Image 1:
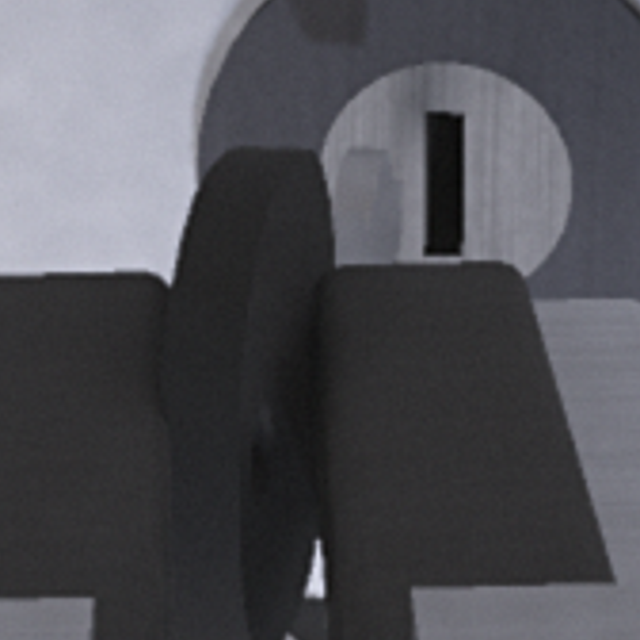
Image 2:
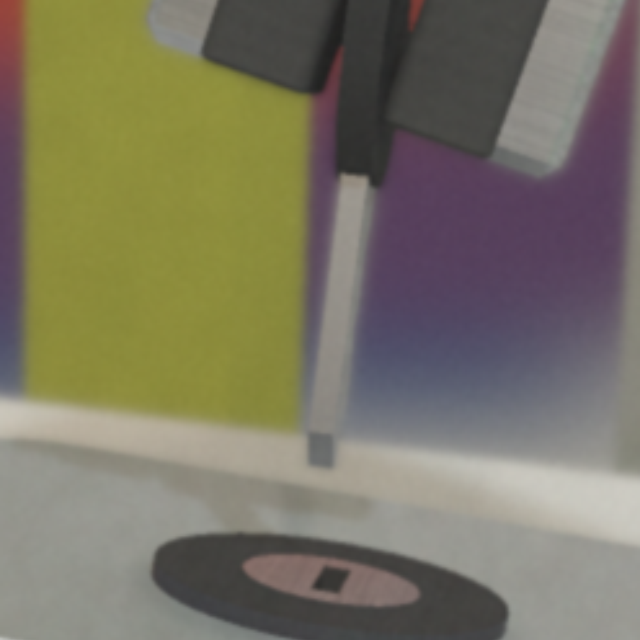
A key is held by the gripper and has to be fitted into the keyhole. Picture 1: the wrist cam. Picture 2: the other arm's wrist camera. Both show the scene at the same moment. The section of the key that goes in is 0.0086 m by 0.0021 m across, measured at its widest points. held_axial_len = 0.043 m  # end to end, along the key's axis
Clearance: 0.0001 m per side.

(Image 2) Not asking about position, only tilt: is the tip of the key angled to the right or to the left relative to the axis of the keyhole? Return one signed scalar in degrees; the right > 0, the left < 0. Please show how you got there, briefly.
Tip at [321, 467]
30 mm back along its center line: [370, 97]
If it were straight, that would be at [380, 96]
The difference has a component of 10.5 px to the left
At about 12.59 px/mm, that's 10.5 / 12.59 = 0.8 mm
Its rear end leans asin(0.8 / 30) = 2° that way, so its tip points to the right
=> 2
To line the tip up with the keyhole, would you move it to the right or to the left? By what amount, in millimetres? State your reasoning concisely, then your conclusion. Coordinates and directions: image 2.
Tip at [321, 467], keyhole at [331, 579]
Gap along the axis ≈ 8.7 mm
Pushed straight in, it lands at [305, 569]
Its miss has a component of 27.6 px to the left
Scale that way ≈ 12.21 px/mm
Offset = 27.6 / 12.21 = 2.3 mm
=> right, 2.3 mm
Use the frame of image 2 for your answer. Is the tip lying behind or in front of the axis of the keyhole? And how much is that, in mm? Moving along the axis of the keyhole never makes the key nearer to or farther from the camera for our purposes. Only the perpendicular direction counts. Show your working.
Image 2: tip at [321, 467], keyhole at [331, 579]
Image 1: tip at [383, 204], keyhole at [444, 185]
Let g be the gap along the axis, d the offset away from image 2's camera, and s the offset to the right in image 2
s ≈ -2.3 mm
In image 2 it looks 9.0 mm out along the axis: 0.97 g + 0.24 d = 9.0
In image 1 it looks 1.9 mm out along the axis: 0.36 g - 0.88 d - 0.32 s = 1.9
Solving: g = 8.7 mm, d = 2.2 mm
=> behind, 2.2 mm
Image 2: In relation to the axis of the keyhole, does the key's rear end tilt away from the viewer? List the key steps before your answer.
If it were straight, the key would be seen about 79° from end-on
It's seen about 86° from end-on
Its rear end leans 86 - 79 = 7° away from the viewer, so its tip points toward the viewer
=> yes
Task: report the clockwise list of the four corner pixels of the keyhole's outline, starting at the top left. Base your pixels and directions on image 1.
[424, 110], [465, 112], [463, 257], [423, 255]
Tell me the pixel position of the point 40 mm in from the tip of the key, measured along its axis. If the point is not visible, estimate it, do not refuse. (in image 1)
[218, 457]
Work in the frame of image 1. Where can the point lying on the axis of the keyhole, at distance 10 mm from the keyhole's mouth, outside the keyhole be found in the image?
[425, 249]
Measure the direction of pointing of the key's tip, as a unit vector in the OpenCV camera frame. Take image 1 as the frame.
[0.22, -0.32, 0.92]
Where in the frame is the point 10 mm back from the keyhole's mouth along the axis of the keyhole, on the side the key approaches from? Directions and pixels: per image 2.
[350, 460]
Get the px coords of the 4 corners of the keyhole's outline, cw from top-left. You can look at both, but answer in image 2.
[324, 565], [351, 570], [338, 594], [309, 589]
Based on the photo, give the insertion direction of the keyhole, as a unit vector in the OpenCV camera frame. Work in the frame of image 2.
[-0.15, 0.97, 0.21]
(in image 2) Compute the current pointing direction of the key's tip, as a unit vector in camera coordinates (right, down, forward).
[-0.13, 0.99, 0.09]
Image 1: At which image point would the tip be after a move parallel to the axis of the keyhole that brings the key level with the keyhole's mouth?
[401, 150]
